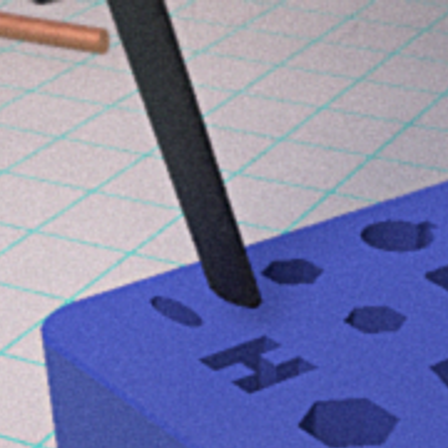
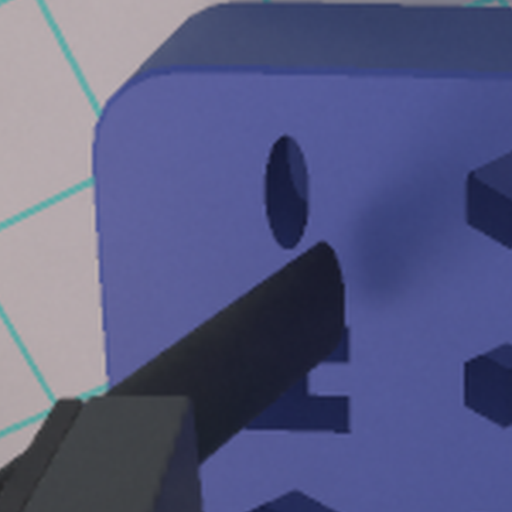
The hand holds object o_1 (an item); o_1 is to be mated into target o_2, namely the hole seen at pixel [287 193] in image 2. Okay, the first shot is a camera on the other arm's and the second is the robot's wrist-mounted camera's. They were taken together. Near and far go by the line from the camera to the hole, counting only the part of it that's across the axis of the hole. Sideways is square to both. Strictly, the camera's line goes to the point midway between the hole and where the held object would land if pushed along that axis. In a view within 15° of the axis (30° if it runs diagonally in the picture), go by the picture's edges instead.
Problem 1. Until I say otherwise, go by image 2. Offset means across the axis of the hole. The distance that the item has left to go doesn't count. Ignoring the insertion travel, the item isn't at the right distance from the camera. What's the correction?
Bring it closer to the camera.
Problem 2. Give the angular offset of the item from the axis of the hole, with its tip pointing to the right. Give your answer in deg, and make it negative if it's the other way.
16.9
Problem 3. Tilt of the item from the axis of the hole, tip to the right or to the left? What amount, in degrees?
Right, 16.9°
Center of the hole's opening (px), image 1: [176, 311]
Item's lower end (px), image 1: [236, 295]
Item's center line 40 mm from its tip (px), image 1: [151, 48]
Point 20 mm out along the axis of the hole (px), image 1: [168, 187]
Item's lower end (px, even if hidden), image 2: [328, 295]
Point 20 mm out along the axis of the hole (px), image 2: [254, 259]
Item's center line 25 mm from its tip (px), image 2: [214, 384]
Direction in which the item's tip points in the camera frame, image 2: [0.29, -0.39, 0.87]
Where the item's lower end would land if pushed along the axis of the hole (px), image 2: [334, 278]
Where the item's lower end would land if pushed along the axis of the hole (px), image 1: [236, 324]
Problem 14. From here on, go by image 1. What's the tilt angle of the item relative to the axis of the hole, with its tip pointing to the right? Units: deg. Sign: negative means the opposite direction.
15.2
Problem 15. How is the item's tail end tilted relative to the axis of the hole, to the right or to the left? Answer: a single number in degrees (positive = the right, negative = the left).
-15.2
